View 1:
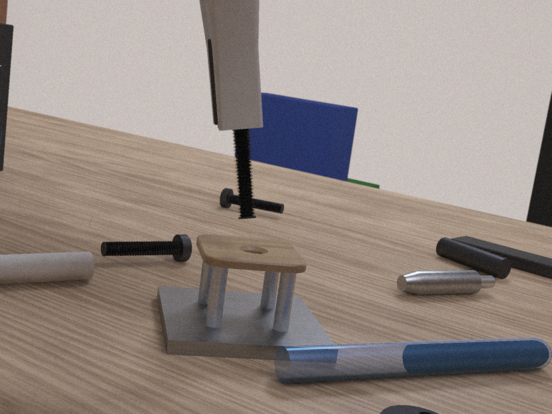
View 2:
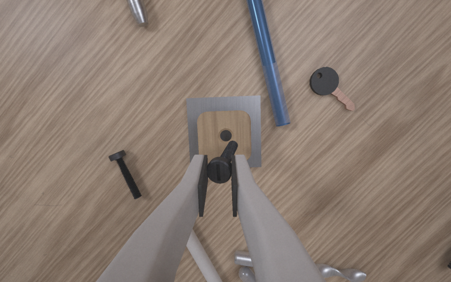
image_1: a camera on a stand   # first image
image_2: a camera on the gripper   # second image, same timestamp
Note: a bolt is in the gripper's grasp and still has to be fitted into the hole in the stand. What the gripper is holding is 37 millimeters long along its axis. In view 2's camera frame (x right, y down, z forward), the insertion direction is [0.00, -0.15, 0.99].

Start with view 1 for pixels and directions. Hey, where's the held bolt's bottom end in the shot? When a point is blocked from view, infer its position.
x=247, y=218
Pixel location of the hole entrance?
x=253, y=249
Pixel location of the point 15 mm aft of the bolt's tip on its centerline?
x=244, y=170
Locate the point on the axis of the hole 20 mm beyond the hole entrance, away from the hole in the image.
x=261, y=189
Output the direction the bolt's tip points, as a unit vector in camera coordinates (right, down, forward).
[0.07, 1.00, 0.01]
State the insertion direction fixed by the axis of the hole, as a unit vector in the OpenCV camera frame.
[-0.13, 0.97, 0.18]
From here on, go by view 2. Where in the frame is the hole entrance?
x=225, y=136
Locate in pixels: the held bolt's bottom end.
x=233, y=145
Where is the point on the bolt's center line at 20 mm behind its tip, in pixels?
x=226, y=158
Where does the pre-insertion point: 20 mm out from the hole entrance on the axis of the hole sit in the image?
x=226, y=140
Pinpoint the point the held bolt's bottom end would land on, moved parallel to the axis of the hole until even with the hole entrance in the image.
x=232, y=142
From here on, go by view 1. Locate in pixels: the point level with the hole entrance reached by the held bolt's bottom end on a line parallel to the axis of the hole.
x=242, y=251
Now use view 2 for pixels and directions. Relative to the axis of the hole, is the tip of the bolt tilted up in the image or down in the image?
up
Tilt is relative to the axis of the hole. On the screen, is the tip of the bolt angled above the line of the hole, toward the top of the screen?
Yes
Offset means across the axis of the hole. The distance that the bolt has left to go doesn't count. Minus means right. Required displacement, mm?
4 mm
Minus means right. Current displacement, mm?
-4 mm
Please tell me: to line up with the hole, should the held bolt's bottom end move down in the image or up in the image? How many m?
up, 0.004 m
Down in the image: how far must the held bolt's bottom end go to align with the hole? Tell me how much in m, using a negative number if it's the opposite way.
-0.004
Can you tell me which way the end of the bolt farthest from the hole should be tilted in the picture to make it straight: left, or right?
Right
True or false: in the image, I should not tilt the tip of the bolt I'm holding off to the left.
False
